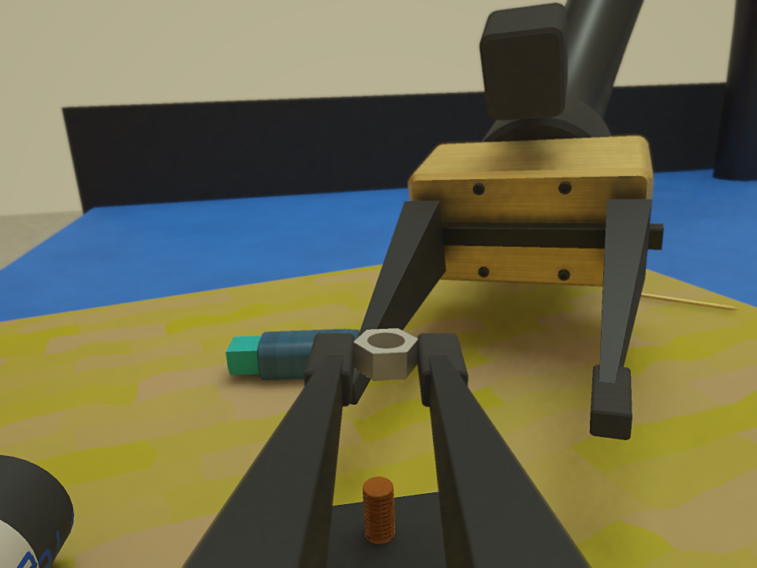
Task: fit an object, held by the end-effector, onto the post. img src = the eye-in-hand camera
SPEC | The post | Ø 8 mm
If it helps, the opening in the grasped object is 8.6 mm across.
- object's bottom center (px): [385, 367]
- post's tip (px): [378, 485]
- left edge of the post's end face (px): [362, 486]
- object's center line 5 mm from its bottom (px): [386, 347]
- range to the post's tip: 15.3 cm
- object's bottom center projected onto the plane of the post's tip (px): [389, 486]
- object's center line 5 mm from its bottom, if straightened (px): [385, 347]
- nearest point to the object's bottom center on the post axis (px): [373, 366]
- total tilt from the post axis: 2°
